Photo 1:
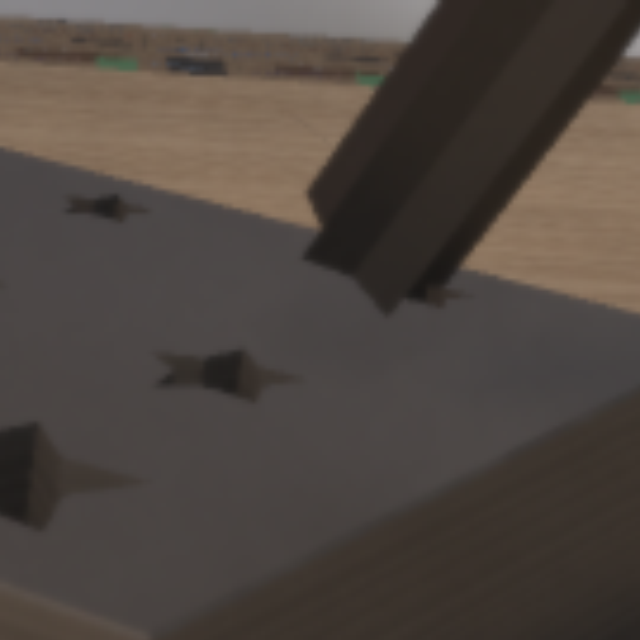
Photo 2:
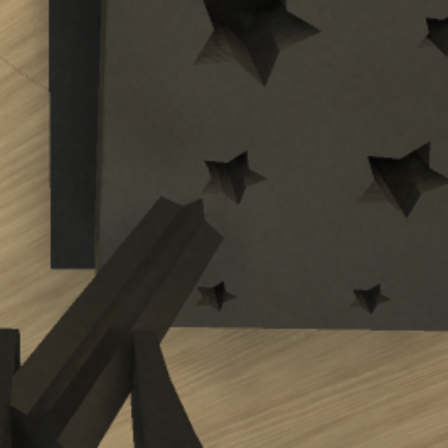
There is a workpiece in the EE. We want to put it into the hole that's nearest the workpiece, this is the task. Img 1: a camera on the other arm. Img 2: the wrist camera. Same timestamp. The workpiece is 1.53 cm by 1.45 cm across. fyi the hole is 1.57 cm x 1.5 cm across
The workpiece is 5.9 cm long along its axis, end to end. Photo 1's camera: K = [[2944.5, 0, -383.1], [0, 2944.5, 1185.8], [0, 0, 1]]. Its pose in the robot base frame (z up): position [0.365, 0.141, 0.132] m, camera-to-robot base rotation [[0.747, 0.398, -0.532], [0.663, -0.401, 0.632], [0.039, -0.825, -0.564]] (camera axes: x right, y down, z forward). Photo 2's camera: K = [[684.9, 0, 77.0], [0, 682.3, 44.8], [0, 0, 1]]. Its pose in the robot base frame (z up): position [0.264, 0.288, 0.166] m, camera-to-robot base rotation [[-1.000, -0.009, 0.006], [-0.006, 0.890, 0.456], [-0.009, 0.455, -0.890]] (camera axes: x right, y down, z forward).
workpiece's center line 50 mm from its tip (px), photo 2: x=66, y=395
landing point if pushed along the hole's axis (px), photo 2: x=179, y=183
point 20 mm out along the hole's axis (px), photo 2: x=250, y=240
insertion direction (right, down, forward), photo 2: [0.01, -0.46, 0.89]
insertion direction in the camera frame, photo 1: [-0.04, 0.83, 0.56]

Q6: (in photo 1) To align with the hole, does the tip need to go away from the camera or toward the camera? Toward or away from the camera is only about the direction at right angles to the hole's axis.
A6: away

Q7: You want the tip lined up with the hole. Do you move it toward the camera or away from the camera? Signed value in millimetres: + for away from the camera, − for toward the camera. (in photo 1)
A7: +3.9

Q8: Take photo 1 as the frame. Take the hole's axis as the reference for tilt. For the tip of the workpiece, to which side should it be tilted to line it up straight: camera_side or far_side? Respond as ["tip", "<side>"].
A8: ["tip", "camera_side"]
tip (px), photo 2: x=187, y=224
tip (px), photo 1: x=366, y=253

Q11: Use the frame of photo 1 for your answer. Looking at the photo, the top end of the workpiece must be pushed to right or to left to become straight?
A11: left

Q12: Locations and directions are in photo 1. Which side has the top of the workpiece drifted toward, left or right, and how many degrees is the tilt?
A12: Right, 23°
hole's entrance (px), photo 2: x=231, y=178
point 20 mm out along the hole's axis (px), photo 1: x=256, y=157
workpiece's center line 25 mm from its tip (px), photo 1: x=528, y=31
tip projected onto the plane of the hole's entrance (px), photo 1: x=339, y=400
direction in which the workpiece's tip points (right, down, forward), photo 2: [0.50, -0.30, 0.81]
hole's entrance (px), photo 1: x=222, y=373

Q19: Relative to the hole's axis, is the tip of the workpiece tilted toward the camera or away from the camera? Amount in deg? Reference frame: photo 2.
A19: away, 15°

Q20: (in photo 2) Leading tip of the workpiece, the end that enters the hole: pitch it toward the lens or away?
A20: Toward the lens

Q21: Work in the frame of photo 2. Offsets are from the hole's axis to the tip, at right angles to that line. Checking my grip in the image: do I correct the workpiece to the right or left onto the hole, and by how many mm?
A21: Right, 11.6 mm

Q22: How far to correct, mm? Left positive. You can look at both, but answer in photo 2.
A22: -11.6 mm
